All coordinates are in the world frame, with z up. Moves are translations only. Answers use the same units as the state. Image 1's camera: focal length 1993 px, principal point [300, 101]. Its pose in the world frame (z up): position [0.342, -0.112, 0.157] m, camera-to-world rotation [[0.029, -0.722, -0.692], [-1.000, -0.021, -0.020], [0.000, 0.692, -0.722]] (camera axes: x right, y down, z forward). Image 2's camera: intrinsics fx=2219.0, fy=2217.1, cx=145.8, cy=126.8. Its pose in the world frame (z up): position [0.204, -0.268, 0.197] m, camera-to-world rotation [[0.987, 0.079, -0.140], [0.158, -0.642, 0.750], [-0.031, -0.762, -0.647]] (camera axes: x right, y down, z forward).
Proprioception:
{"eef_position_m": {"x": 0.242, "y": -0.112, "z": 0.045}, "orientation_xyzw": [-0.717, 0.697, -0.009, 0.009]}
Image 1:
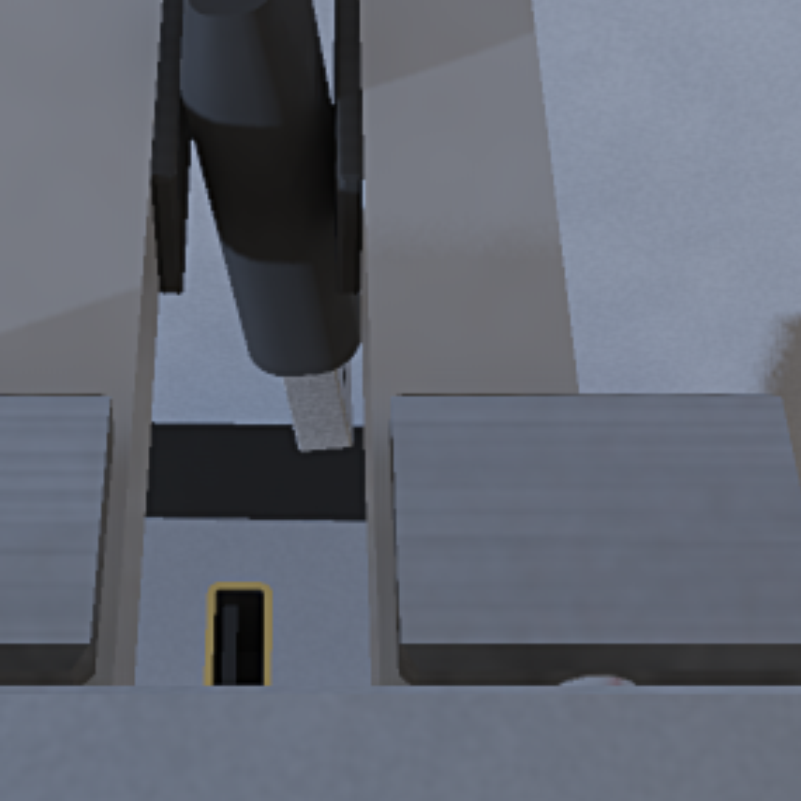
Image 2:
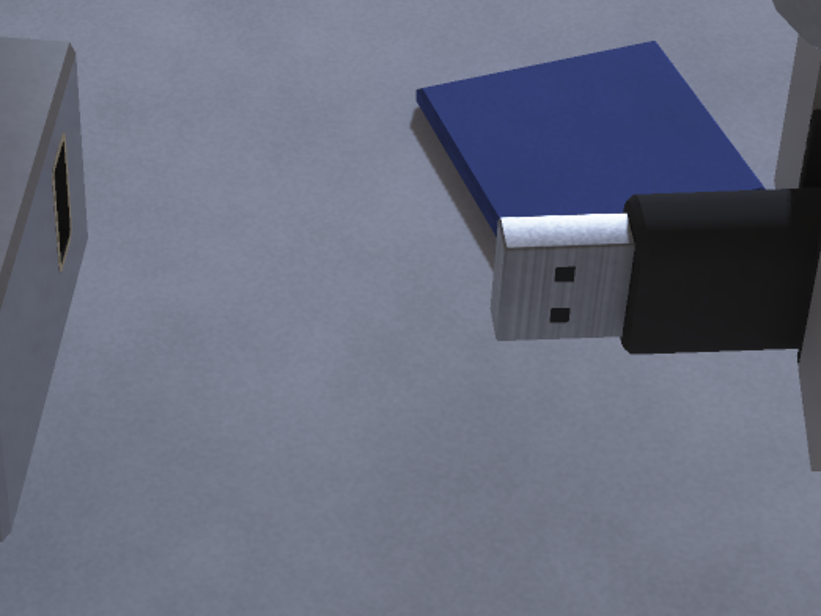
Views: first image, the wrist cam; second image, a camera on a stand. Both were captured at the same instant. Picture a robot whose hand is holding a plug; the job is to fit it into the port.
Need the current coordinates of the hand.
{"x": 0.242, "y": -0.112, "z": 0.045}
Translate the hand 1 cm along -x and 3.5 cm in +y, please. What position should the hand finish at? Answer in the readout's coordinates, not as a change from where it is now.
{"x": 0.232, "y": -0.077, "z": 0.045}
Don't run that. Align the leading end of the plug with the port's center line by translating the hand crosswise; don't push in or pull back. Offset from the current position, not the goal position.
{"x": 0.000, "y": 0.007, "z": -0.002}
